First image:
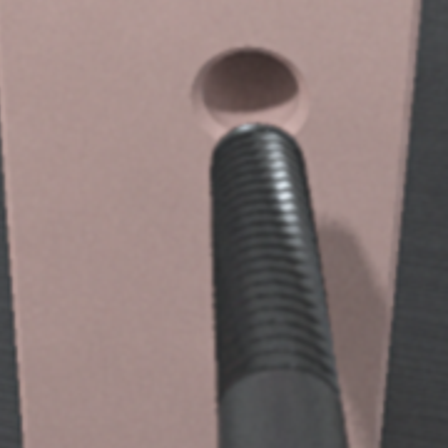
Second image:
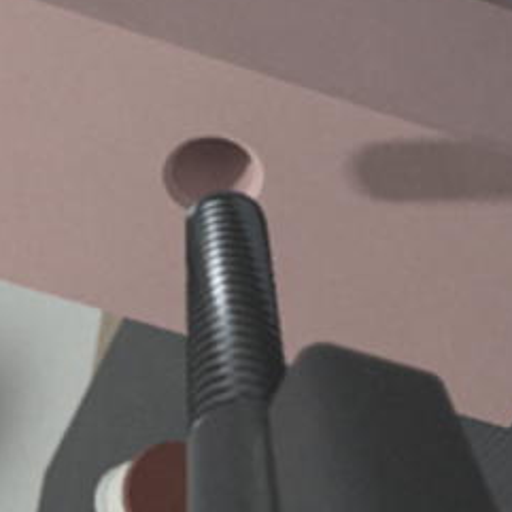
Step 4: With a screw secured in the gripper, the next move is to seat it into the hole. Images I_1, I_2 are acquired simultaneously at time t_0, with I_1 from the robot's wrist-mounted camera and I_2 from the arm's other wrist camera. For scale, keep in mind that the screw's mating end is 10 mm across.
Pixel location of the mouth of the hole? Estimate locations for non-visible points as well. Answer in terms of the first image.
(250, 99)

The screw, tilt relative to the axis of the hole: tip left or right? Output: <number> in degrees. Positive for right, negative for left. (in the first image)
-5.5

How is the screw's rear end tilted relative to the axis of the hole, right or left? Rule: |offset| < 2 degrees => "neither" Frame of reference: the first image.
Right

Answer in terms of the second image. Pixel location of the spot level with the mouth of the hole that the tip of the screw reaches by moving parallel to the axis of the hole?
(225, 171)

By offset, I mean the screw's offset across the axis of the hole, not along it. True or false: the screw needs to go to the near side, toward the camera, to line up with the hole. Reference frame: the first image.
True

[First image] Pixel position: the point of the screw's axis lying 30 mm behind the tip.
(276, 377)

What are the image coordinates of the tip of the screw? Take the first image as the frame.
(257, 161)

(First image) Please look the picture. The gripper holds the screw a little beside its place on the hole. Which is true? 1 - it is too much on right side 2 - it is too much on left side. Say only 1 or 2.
1

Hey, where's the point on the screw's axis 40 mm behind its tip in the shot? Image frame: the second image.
(245, 496)

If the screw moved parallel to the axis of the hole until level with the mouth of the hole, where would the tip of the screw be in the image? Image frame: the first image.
(261, 109)

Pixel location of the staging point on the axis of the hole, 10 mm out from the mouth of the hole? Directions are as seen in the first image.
(245, 149)

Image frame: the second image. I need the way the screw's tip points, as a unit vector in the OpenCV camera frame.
[0.01, -0.40, 0.91]

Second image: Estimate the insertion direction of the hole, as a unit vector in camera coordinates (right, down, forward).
[0.05, -0.48, 0.87]

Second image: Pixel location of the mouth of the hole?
(212, 176)

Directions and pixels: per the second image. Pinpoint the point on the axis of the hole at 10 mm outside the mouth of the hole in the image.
(212, 226)

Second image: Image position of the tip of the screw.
(225, 222)

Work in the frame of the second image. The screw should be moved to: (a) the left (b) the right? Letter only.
a

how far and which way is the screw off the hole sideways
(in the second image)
1.6 mm right

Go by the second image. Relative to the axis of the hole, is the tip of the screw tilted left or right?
Left

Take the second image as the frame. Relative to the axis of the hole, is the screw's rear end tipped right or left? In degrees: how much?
Right, 2.0 degrees
